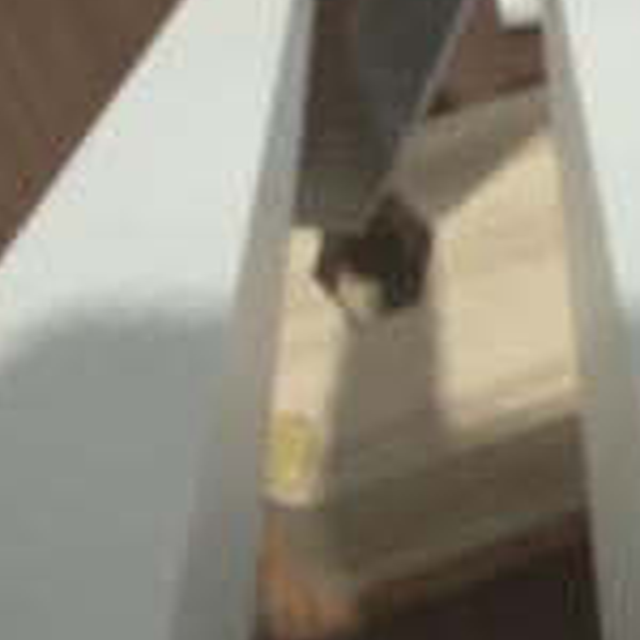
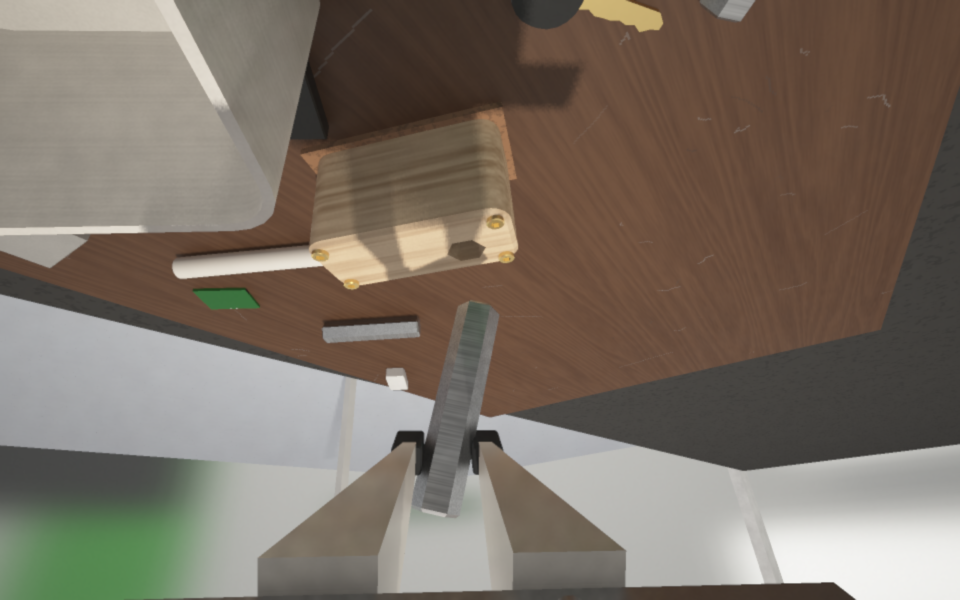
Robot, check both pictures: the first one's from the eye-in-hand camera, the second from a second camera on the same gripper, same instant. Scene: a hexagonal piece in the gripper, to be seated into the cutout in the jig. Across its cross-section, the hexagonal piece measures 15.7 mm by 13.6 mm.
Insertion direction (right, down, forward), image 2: [-0.07, -0.90, 0.43]
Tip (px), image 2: (479, 307)
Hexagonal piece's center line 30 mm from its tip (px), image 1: (379, 34)

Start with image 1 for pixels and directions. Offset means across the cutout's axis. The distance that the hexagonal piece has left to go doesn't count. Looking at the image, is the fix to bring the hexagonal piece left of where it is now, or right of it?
The fix is to bring it right.

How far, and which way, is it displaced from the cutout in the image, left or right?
3.2 mm left
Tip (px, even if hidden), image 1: (327, 169)

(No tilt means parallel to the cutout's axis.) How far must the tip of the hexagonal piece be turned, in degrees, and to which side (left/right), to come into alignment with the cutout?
16 degrees, right
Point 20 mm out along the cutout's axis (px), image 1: (360, 187)
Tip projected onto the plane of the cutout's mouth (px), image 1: (347, 254)
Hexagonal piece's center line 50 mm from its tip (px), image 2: (448, 446)
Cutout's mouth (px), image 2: (466, 250)
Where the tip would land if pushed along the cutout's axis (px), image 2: (474, 250)
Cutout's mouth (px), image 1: (374, 254)

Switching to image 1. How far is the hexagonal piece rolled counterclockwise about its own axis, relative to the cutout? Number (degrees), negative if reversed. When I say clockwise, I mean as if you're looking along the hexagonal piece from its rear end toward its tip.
-16
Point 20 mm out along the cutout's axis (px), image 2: (469, 296)

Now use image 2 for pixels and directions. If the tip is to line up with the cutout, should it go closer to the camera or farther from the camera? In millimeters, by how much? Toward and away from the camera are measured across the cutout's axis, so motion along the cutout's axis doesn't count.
Closer, 0.3 mm
